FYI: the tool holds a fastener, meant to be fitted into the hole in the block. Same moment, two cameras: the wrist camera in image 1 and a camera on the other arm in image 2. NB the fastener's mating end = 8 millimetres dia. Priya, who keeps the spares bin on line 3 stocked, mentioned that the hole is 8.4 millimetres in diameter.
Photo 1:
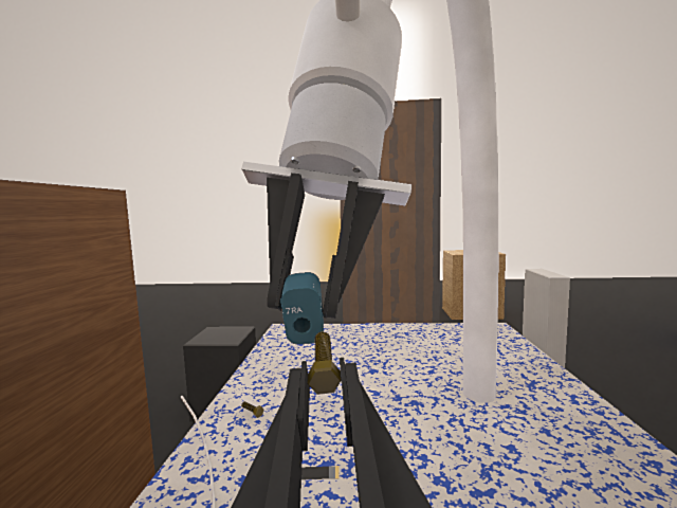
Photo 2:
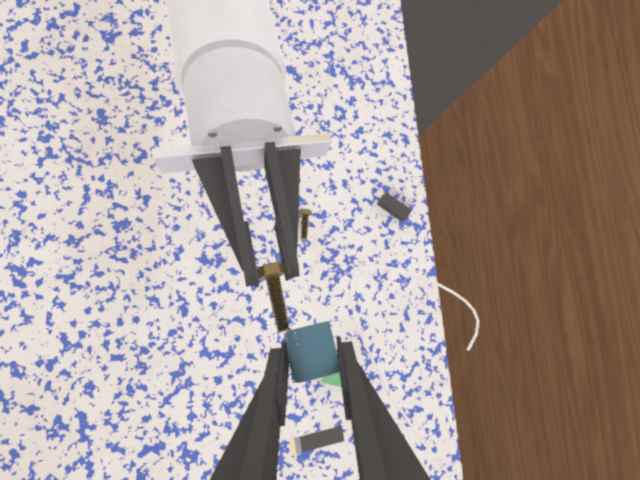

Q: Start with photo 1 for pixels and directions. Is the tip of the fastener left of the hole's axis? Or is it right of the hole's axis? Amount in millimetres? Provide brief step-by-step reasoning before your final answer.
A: Tip at (322, 338), hole at (301, 325)
Gap along the axis ≈ 1.1 mm
Pushed straight in, it lands at (322, 337)
Its miss has a component of 21.0 px right
Scale that way ≈ 2.03 px/mm
Offset = 21.0 / 2.03 = 10.3 mm
So: right, 10.3 mm

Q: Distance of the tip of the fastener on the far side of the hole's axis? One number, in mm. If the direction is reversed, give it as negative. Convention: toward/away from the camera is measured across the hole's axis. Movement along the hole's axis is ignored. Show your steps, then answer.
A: Photo 1: tip at (322, 338), hole at (301, 325)
Photo 2: tip at (284, 331), hole at (305, 328)
Let g be the gap along the axis, d the offset away from photo 1's camera, and s the offset to the right in photo 1
s ≈ 10.3 mm
In photo 1 it looks 5.3 mm out along the axis: 0.51 g + 0.86 d - 0.05 s = 5.3
In photo 2 it looks 0.9 mm out along the axis: 1.0 g - 0.04 d = 0.9
Solving: g = 1.1 mm, d = 6.1 mm
So: 6.1

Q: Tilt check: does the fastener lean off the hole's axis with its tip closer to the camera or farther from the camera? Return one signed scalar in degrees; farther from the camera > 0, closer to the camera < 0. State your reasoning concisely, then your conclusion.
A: Tip at (322, 338)
30 mm back along its center line: (324, 377)
If it were straight, that would be at (323, 378)
The difference has a component of 1.2 px closer to the camera
At about 2.02 px/mm, that's 1.2 / 2.02 = 0.6 mm
Its rear end leans asin(0.6 / 30) = 1° that way, so its tip points farther from the camera
So: 1
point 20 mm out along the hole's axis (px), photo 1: (299, 349)
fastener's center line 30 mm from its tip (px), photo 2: (271, 271)
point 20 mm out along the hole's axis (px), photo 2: (296, 286)
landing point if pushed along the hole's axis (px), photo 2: (284, 333)

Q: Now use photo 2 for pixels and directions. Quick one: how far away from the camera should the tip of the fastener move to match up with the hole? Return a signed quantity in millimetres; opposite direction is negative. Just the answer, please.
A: -6.2
